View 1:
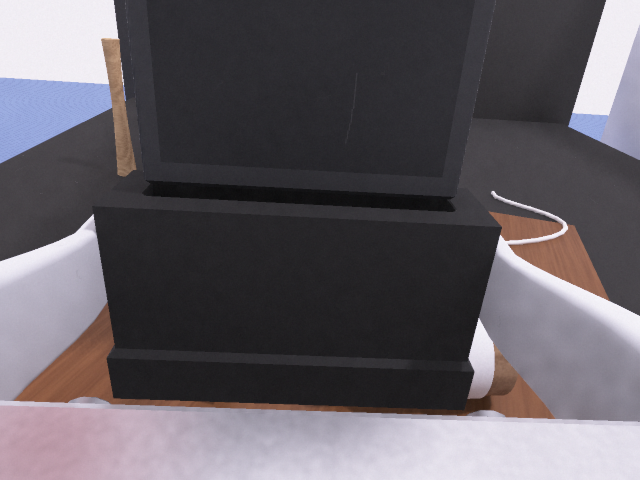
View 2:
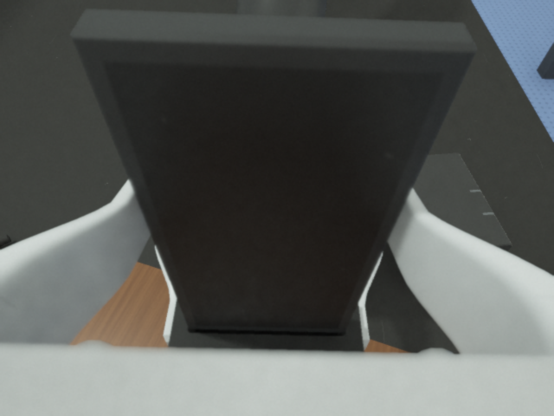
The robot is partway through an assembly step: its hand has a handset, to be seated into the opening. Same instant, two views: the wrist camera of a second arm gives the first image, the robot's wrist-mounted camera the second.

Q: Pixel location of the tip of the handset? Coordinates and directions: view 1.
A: (302, 187)
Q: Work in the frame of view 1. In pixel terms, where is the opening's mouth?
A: (302, 196)
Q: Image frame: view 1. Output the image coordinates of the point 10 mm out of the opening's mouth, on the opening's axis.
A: (304, 149)
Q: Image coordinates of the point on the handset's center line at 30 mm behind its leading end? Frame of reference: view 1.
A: (310, 31)
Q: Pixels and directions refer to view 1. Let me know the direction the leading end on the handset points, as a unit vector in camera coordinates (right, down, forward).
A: [-0.06, 0.90, 0.44]
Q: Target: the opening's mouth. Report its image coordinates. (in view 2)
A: (267, 323)
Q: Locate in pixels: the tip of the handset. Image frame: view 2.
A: (267, 322)
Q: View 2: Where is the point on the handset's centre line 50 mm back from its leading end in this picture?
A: (269, 262)
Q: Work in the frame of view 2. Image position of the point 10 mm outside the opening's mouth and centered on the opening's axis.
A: (267, 314)
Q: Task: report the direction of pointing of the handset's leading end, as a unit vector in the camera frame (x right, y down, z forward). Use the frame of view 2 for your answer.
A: [-0.03, 0.60, 0.80]
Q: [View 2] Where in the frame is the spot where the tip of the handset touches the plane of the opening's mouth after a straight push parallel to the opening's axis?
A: (267, 323)
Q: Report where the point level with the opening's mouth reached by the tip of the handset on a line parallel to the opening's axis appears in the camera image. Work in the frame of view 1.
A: (302, 196)
